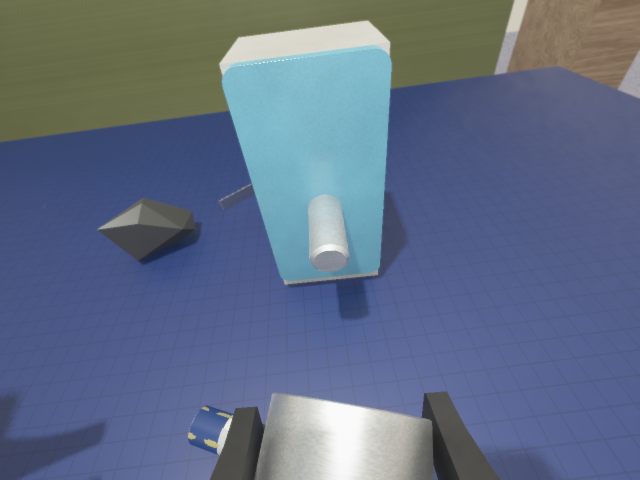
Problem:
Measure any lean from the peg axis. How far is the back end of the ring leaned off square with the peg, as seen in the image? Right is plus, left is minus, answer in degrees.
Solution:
-13°

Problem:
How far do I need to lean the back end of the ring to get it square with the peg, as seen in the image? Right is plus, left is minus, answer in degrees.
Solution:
13°

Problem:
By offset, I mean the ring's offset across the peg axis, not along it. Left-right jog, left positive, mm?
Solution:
1 mm

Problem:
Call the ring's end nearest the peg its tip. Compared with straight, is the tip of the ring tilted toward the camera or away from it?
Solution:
The tip is tilted 16° toward the camera.

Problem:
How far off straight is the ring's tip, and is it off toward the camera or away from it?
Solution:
16°, toward the camera

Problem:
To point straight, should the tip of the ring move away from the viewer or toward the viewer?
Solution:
away
